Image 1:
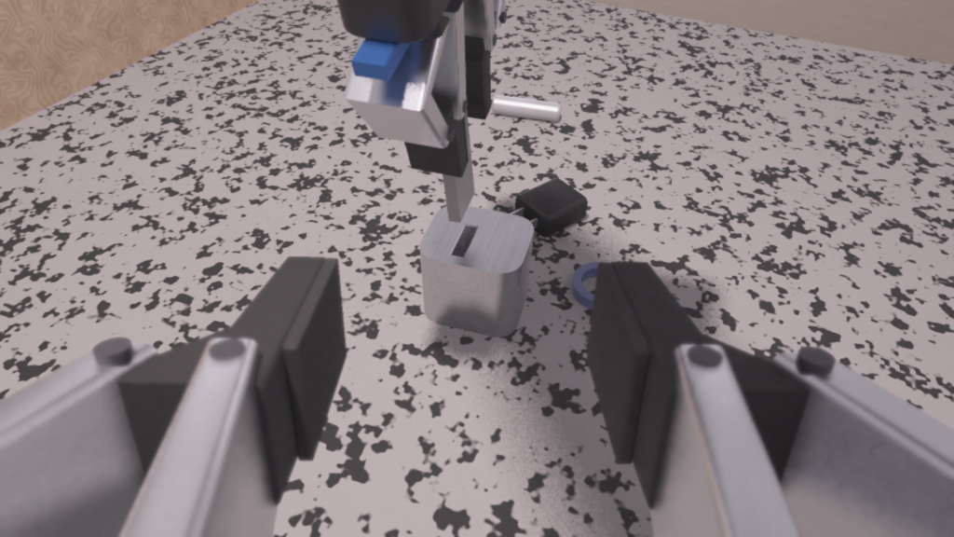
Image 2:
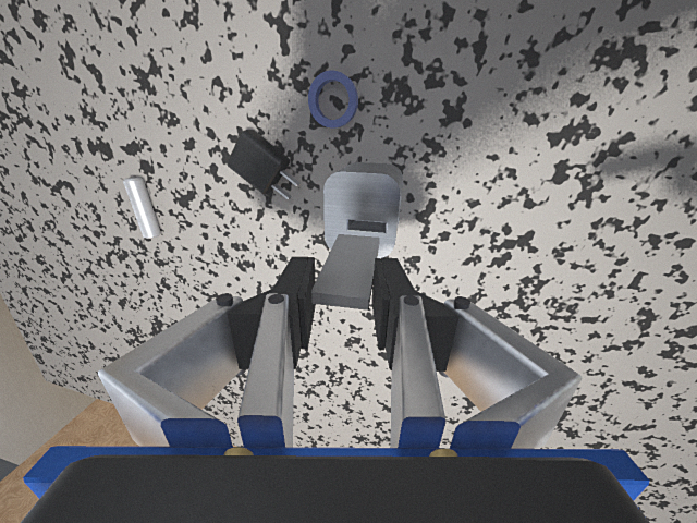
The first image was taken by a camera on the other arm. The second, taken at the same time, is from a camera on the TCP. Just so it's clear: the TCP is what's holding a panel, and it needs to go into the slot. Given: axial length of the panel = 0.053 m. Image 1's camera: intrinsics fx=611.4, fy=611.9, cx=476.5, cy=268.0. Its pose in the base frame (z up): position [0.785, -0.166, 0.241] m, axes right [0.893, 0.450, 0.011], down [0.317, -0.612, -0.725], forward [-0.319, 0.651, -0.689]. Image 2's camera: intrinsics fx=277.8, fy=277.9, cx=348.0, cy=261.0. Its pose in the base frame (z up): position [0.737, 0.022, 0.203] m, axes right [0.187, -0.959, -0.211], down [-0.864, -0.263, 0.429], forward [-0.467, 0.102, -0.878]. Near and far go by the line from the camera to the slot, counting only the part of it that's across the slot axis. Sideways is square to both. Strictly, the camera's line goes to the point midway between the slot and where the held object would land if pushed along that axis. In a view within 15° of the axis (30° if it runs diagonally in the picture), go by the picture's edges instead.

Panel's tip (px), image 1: [462, 206]
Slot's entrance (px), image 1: [464, 240]
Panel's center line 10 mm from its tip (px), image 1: [460, 189]
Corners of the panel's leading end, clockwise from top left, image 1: [463, 191], [474, 193], [460, 223], [448, 221]
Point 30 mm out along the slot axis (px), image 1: [464, 190]
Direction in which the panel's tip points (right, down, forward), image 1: [0.07, 0.71, 0.70]
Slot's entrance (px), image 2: [366, 226]
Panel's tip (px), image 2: [358, 240]
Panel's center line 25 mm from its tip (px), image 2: [351, 263]
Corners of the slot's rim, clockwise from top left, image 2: [348, 220], [386, 223], [385, 233], [347, 229]
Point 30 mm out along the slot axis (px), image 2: [357, 245]
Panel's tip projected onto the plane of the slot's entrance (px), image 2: [364, 228]
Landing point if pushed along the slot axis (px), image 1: [462, 237]

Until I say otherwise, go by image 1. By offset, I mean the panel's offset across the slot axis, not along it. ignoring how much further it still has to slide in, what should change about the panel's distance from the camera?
make it closer

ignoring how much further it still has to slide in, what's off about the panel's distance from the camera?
it's too far

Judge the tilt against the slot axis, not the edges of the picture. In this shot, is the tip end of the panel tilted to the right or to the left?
It's tilted to the right.

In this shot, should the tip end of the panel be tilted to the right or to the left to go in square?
It should be tilted to the left.

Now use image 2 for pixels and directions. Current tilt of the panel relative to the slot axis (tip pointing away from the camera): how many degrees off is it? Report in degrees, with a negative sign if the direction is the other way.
-3

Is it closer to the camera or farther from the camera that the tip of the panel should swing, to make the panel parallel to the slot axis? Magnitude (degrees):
3° farther

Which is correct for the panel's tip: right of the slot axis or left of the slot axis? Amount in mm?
0.7 mm left

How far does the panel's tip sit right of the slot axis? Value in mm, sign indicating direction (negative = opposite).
-0.7
